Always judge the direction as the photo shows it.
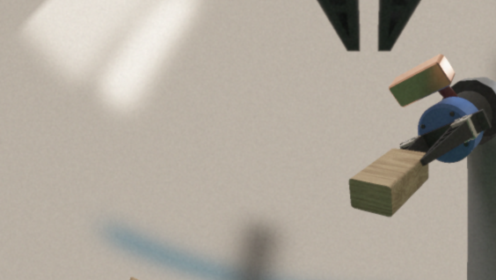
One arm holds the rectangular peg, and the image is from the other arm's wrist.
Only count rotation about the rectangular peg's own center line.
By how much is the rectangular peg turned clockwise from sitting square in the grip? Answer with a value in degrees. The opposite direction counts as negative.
27.4

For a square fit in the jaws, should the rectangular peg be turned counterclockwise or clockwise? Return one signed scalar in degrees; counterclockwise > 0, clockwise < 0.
27.4
